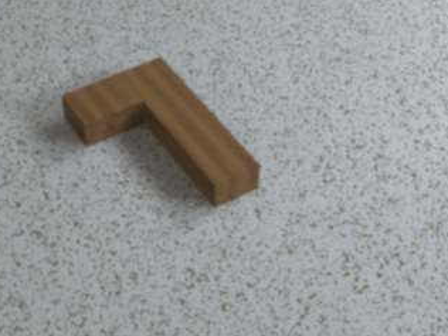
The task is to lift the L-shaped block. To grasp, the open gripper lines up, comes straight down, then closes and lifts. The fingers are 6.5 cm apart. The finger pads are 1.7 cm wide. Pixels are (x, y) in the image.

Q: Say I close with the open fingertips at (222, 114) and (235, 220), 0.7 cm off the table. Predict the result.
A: It slips out as the fingers close.
